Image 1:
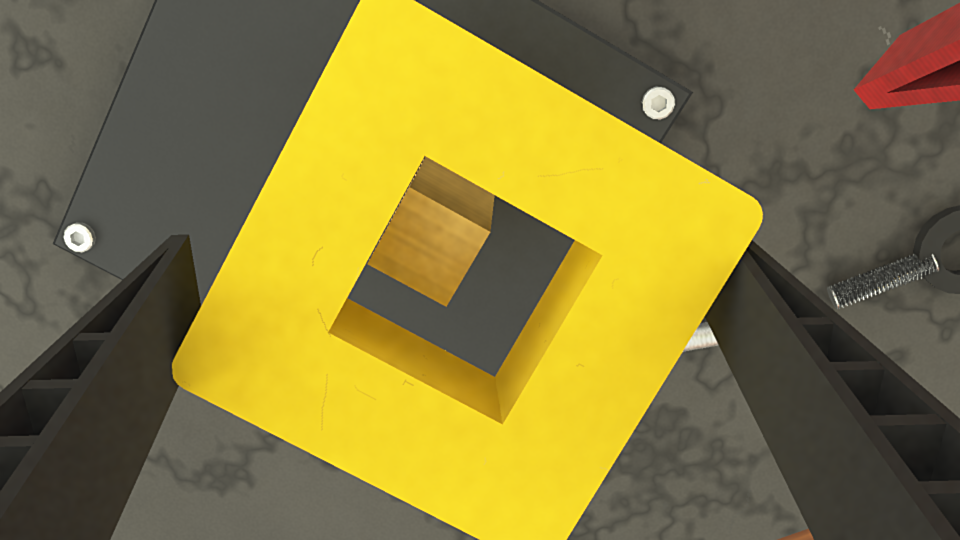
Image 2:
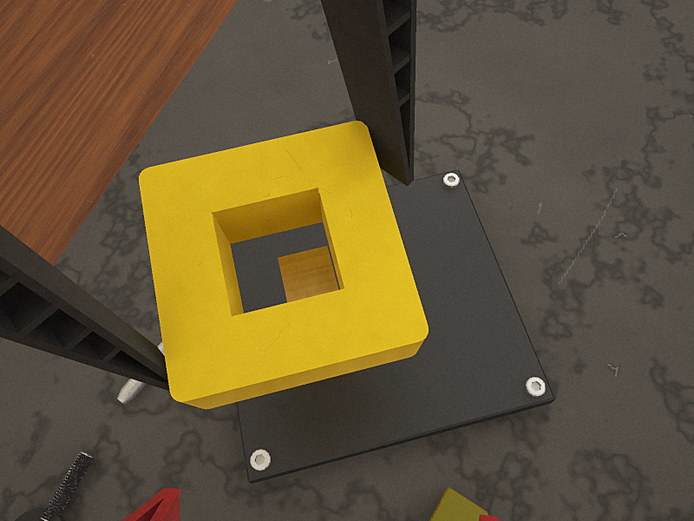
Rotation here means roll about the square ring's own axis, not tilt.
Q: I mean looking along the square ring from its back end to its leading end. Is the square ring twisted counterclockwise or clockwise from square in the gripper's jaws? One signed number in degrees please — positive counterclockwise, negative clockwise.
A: -30
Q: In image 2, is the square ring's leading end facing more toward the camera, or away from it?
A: away
